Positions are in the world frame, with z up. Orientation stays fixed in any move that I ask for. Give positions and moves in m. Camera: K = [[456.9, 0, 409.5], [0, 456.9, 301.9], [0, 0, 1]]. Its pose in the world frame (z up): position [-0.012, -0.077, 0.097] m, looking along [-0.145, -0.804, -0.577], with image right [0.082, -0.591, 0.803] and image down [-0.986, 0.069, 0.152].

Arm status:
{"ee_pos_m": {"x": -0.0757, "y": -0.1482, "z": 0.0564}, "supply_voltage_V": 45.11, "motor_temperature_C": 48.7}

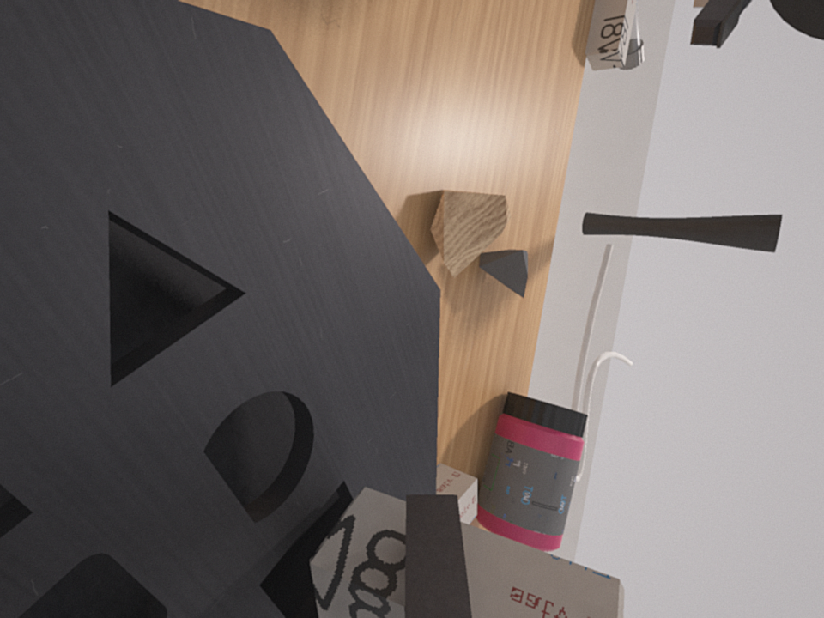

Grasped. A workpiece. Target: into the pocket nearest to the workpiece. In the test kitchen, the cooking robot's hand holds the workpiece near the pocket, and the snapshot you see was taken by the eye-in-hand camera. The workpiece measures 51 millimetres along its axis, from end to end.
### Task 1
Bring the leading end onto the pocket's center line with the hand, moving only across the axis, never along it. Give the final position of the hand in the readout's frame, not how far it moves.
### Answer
{"x": -0.0802, "y": -0.1491, "z": 0.0564}

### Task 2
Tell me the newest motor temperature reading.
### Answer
48.7 C

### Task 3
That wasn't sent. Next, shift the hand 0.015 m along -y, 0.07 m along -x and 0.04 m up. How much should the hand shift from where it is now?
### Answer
{"x": -0.0700, "y": -0.0150, "z": 0.0400}
